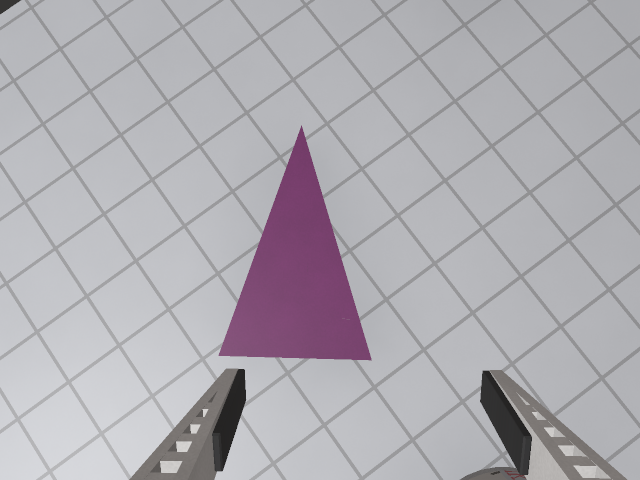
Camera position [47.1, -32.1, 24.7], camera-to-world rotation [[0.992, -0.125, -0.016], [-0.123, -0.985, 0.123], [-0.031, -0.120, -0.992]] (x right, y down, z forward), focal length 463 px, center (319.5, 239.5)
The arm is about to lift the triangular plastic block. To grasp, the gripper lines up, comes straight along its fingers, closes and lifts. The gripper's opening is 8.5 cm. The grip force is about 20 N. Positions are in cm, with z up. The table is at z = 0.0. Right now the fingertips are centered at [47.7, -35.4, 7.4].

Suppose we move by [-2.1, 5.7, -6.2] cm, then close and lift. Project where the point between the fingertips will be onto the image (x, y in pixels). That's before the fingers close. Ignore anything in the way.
[298, 252]

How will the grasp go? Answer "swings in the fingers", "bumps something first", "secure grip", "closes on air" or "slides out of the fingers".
secure grip

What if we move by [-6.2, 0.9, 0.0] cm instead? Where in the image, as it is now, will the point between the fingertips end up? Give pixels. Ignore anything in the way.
[190, 379]

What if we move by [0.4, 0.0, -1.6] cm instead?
[370, 376]
